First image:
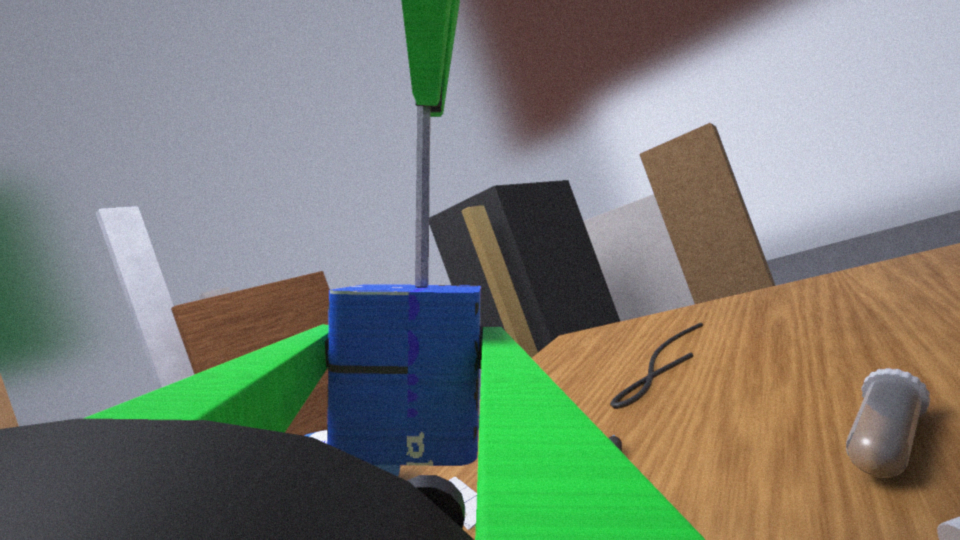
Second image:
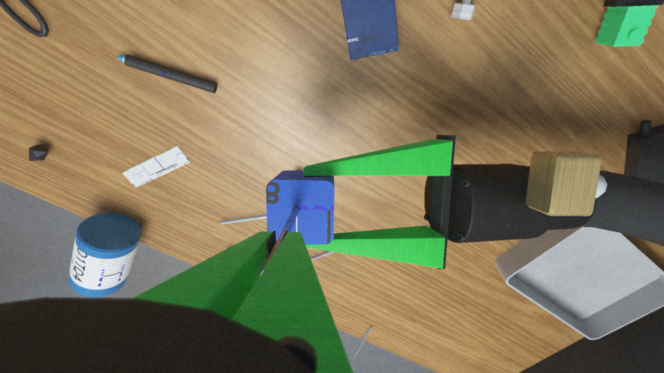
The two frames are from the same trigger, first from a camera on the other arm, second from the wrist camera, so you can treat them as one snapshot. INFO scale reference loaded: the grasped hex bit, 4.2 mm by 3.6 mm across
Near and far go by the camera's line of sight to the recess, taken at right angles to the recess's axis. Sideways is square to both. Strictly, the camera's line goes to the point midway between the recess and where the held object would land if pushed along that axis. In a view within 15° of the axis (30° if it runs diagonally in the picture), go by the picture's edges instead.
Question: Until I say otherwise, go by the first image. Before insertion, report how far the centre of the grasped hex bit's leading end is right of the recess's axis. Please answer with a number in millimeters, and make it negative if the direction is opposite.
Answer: 0
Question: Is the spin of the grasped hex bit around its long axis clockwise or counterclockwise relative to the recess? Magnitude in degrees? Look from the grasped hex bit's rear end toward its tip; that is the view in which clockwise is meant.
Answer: Unclear from this view: probably between 17° clockwise and 15° counterclockwise. I'd look again from closer, or from another side.
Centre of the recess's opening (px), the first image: x=421, y=287
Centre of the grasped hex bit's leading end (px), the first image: x=421, y=286
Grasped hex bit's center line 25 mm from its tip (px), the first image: x=422, y=201
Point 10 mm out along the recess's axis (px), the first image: x=422, y=253
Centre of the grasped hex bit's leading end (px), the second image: x=295, y=209
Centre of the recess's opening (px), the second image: x=296, y=209
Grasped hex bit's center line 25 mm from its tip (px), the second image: x=290, y=222
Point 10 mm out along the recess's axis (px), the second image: x=293, y=214
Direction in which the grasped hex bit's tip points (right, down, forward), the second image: [0.00, -0.17, 0.99]
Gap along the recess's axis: 0 mm
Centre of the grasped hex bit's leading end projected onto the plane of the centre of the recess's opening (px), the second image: x=296, y=209
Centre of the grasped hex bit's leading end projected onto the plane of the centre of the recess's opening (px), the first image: x=421, y=287
